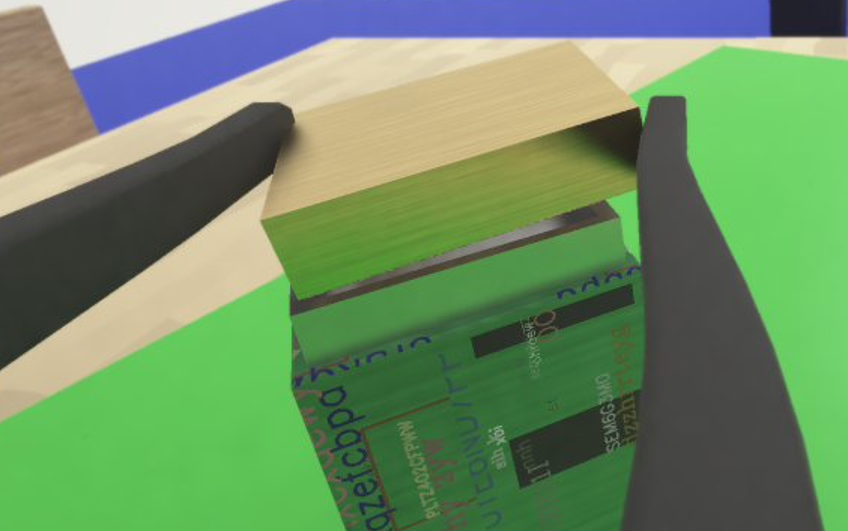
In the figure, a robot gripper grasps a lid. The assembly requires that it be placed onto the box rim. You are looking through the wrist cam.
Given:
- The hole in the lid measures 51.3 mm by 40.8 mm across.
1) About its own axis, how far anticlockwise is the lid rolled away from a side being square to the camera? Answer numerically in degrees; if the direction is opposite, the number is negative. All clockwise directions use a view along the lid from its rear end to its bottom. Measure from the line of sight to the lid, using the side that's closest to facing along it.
0
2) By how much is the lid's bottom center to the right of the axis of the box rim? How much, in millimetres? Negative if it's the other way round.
5
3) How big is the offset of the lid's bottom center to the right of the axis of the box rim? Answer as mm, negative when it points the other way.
5
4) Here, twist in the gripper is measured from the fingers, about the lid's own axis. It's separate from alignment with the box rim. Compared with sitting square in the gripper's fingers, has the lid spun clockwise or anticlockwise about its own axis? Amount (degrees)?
anticlockwise, 24°
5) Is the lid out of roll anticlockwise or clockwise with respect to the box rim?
clockwise
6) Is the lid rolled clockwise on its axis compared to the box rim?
yes
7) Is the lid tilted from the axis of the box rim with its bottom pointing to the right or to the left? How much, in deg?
right, 5°
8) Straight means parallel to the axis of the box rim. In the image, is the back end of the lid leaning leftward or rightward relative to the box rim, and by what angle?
Leftward, 5°
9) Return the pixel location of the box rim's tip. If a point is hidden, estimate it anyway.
(445, 209)
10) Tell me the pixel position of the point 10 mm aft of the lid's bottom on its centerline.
(453, 130)
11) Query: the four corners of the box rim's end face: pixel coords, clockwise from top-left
(291, 202), (550, 137), (620, 216), (289, 316)
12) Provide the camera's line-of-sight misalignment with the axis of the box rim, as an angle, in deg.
64°
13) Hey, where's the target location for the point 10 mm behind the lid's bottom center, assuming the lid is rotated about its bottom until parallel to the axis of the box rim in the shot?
(458, 128)
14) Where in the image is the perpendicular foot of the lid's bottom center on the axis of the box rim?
(440, 185)
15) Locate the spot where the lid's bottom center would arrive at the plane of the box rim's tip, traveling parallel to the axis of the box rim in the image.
(475, 205)
